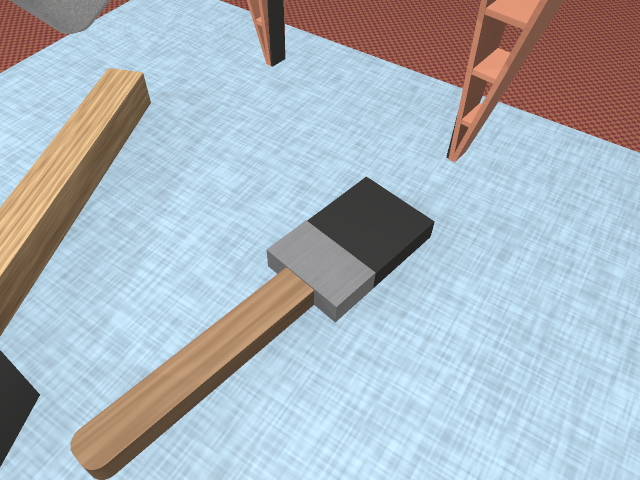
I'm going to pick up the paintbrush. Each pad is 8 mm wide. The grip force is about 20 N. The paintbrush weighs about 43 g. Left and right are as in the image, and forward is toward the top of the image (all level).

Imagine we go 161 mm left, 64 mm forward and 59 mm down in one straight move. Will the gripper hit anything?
No
